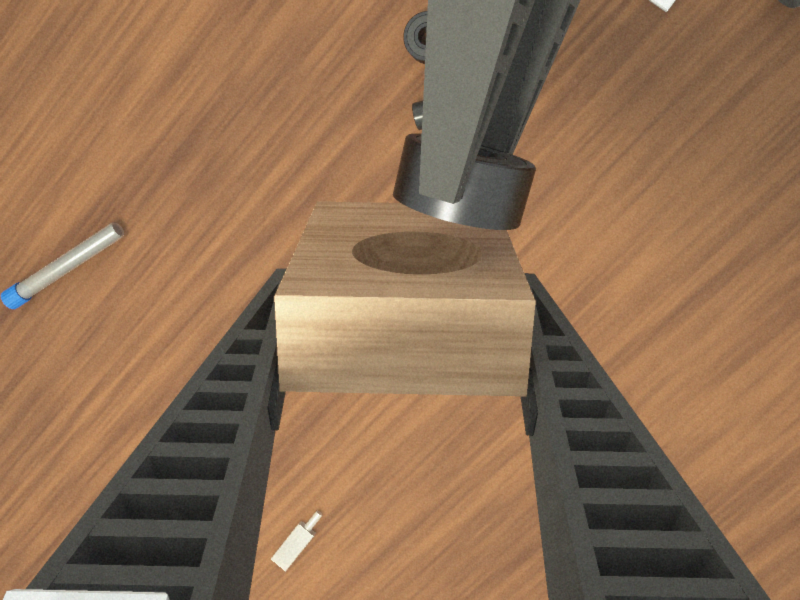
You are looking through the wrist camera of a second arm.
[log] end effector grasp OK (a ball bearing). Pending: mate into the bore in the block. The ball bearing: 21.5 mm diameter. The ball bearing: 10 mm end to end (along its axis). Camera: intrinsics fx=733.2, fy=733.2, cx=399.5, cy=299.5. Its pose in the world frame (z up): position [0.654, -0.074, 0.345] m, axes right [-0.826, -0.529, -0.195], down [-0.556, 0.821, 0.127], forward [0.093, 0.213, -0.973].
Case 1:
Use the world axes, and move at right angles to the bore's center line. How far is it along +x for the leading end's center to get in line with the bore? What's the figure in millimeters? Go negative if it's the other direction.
5.9
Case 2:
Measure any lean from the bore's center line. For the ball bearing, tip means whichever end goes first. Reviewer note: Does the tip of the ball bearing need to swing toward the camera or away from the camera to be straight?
The tip needs to swing 3.7° away from the camera.
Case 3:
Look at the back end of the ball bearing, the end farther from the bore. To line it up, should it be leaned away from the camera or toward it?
Toward it
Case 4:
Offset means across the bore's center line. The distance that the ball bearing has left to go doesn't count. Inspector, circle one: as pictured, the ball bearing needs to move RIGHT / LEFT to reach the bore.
Left
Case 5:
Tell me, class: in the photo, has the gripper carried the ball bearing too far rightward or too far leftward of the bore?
It has carried it too far rightward.
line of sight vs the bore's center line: 70.9 degrees
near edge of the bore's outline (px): [414, 274]
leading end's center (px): [456, 208]
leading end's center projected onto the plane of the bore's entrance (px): [454, 256]
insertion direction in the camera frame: [-0.02, 0.92, 0.39]
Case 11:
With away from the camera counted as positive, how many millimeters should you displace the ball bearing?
2.1 mm
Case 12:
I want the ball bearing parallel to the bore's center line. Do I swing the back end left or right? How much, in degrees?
11.6 degrees left
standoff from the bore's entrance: 8.3 mm
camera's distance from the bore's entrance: 12.6 cm
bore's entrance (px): [416, 251]
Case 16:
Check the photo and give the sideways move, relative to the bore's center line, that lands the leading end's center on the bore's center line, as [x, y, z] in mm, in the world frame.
[5.9, 2.9, -1.1]
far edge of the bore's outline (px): [419, 231]
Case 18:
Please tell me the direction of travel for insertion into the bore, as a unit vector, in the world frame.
[-0.46, 0.85, -0.26]
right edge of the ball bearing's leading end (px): [519, 223]
